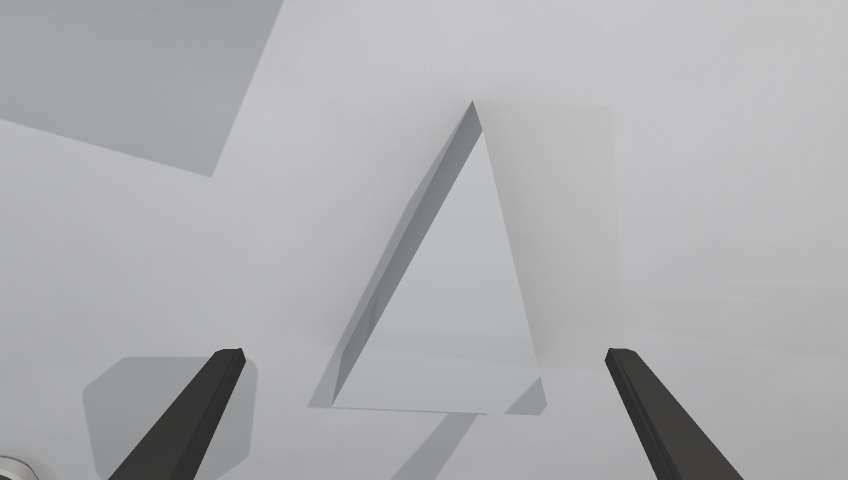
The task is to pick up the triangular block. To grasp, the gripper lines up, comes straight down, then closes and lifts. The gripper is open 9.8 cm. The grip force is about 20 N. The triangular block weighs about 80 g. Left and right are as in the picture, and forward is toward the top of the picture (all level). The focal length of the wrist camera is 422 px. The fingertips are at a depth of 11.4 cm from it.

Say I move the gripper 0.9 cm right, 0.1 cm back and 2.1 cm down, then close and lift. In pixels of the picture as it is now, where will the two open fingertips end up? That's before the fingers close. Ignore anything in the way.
[297, 304] and [610, 304]

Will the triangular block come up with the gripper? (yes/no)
yes

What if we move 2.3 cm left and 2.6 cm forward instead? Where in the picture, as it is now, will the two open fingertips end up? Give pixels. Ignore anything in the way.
[122, 279] and [536, 278]

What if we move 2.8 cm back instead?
[265, 415] and [584, 415]

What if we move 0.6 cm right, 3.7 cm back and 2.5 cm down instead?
[309, 369] and [574, 368]

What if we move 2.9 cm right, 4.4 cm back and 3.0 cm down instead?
[372, 369] and [625, 369]
